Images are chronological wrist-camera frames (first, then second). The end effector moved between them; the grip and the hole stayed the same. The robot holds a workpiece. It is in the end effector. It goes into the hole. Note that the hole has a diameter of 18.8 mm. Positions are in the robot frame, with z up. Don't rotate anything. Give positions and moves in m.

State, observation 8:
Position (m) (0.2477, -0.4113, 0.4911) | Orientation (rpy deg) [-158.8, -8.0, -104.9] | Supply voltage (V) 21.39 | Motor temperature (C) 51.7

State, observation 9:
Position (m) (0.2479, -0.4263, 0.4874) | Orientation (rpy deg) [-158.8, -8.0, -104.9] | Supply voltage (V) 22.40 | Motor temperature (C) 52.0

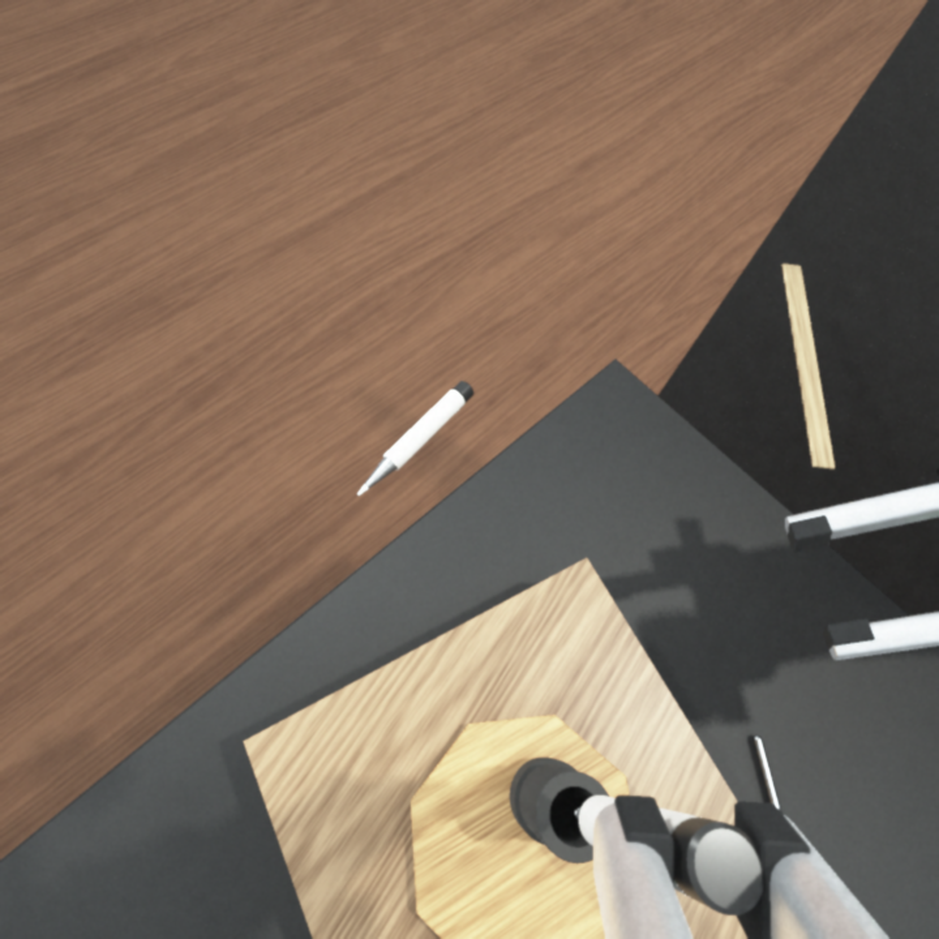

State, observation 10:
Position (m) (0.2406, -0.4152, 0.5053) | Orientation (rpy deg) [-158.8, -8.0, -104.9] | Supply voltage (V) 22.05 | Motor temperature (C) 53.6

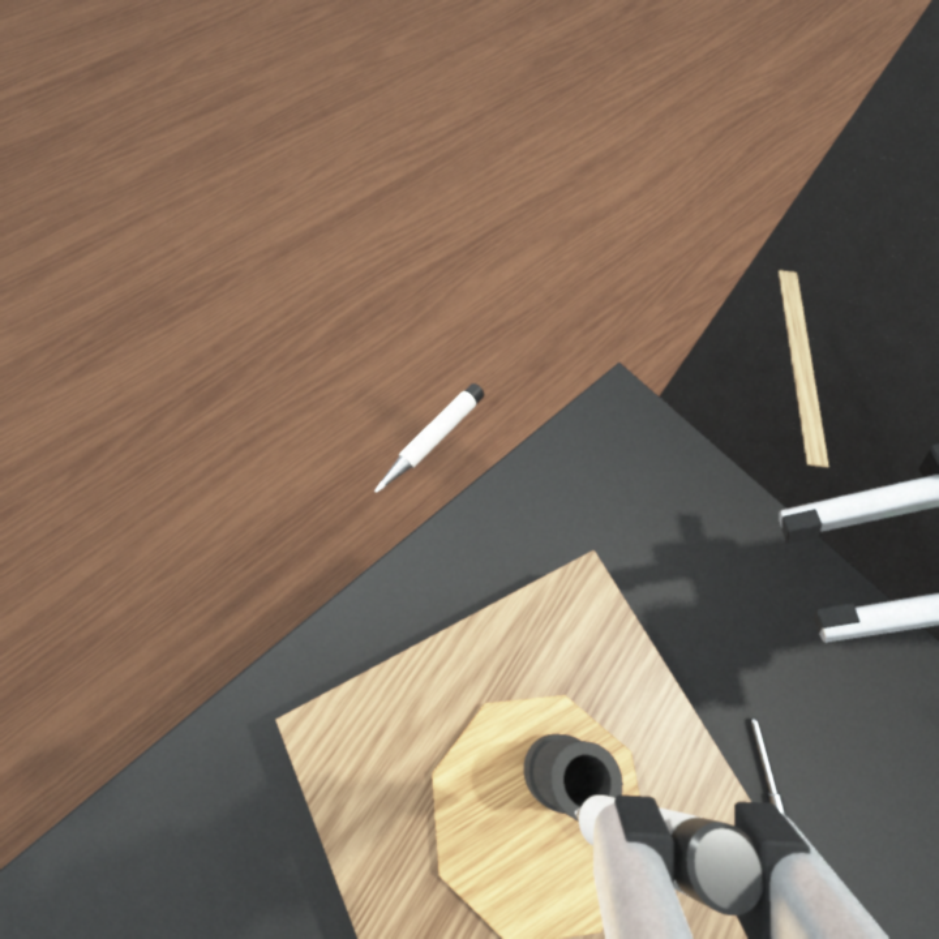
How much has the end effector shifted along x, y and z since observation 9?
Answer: (-0.0073, 0.0111, 0.0179)
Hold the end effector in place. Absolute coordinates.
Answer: (0.2406, -0.4152, 0.5053)
